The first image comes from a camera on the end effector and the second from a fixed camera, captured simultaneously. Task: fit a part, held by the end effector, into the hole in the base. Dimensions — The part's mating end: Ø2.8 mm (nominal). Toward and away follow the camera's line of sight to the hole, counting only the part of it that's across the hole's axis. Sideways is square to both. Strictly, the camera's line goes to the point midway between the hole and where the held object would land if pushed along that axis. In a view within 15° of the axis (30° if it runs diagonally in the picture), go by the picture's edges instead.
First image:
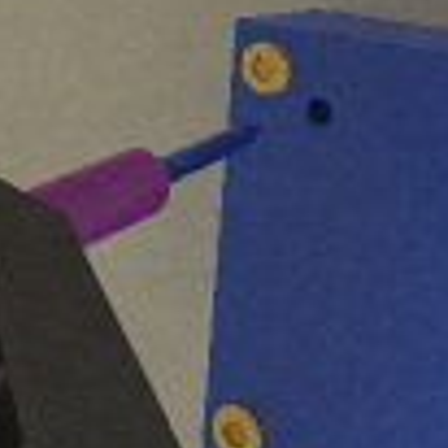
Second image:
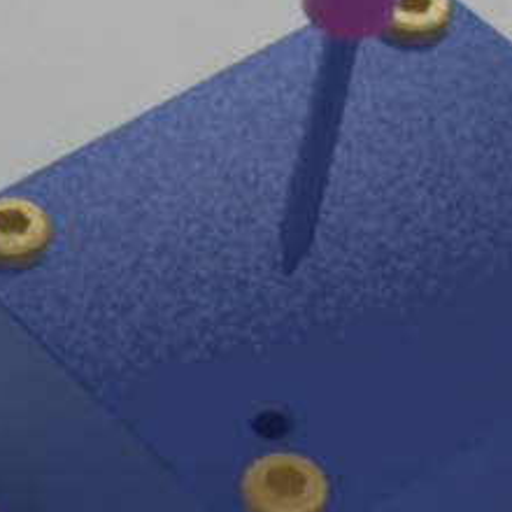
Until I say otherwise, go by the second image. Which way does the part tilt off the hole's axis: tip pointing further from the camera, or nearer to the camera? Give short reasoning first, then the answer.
If it were straight, the part would be seen about 43° from end-on
It's seen about 46° from end-on
Its back end leans 46 - 43 = 3° further from the camera, so its tip points nearer to the camera
Answer: Nearer
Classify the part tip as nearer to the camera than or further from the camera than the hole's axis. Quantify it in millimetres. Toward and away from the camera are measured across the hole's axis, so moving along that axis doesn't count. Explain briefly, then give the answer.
The second image: tip at (287, 274), hole at (271, 421)
The first image: tip at (260, 128), hole at (317, 112)
Let g be the gap along the axis, d the offset away from the second image's camera, and s the offset to the right in the second image
s ≈ 0.0 mm
In the second image it looks 11.8 mm out along the axis: 0.65 g + 0.76 d = 11.8
In the first image it looks 0.0 mm across the axis (down is positive): 0.94 d + 0.35 s = 0.0
Solving: g = 18.2 mm, d = 0.0 mm
Answer: 0.0 mm
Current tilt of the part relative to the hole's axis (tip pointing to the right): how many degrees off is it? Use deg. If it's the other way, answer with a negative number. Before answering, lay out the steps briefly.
Tip at (287, 274)
20 mm back along its center line: (329, 90)
If it were straight, that would be at (307, 95)
The difference has a component of 21.0 px to the right
At about 13.39 px/mm, that's 21.0 / 13.39 = 1.6 mm
Its back end leans asin(1.6 / 20) = 5° that way, so its tip points to the left
Answer: -5
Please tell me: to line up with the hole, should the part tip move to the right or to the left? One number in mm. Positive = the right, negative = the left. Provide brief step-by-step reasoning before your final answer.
Tip at (287, 274), hole at (271, 421)
Gap along the axis ≈ 18.0 mm
Pushed straight in, it lands at (271, 420)
Its miss has a component of 0.2 px to the right
Scale that way ≈ 12.09 px/mm
Offset = 0.2 / 12.09 = 0.0 mm
Answer: 0.0
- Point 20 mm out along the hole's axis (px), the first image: (253, 129)
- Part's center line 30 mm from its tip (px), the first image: (132, 185)
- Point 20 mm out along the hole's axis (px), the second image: (289, 258)
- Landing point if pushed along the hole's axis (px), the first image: (317, 112)
